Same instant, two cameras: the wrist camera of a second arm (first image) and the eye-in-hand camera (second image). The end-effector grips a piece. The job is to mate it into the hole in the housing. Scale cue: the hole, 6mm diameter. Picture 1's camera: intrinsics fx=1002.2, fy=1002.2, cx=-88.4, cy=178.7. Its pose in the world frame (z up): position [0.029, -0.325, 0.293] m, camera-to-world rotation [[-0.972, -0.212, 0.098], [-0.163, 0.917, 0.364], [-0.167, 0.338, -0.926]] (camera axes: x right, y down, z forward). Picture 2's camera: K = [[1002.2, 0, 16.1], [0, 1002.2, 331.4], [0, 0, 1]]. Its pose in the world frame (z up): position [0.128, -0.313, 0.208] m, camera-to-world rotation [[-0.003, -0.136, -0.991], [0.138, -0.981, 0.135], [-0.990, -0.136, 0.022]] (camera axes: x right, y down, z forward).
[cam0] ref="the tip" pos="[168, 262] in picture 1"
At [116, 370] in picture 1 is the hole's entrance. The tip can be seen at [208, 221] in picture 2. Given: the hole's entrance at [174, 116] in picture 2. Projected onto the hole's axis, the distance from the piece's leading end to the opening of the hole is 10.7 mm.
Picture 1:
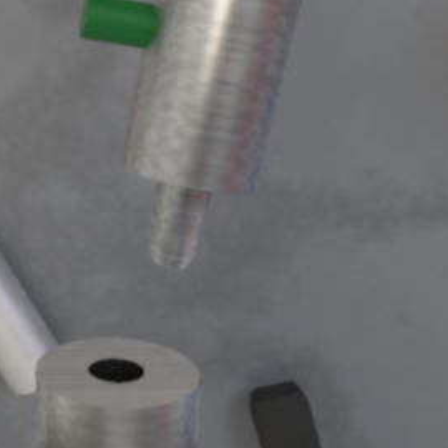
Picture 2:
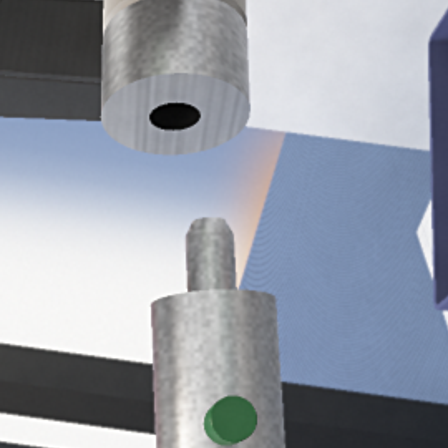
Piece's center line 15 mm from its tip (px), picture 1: [197, 128]
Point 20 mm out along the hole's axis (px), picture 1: [118, 192]
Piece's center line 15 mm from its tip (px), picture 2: [214, 345]
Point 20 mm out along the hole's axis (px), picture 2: [175, 271]
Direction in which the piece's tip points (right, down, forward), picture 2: [-0.02, -0.99, 0.17]
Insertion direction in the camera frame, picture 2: [0.05, -0.94, 0.35]
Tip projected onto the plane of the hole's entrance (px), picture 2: [206, 144]
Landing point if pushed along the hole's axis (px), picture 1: [165, 352]

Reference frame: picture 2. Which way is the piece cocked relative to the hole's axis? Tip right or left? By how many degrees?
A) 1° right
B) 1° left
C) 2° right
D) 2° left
D

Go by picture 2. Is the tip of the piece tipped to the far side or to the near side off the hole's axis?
Near side

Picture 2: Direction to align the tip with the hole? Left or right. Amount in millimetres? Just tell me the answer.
3.8 mm left

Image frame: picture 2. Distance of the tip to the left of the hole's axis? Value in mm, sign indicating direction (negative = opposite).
-3.8

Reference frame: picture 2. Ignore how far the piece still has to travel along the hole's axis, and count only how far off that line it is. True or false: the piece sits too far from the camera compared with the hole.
True

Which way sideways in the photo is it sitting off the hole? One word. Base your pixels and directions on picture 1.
right

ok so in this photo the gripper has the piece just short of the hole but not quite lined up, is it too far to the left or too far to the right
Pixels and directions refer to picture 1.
too far to the right

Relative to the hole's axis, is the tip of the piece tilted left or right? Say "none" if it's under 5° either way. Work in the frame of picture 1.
Left

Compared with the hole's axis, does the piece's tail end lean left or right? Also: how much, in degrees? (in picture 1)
10° right
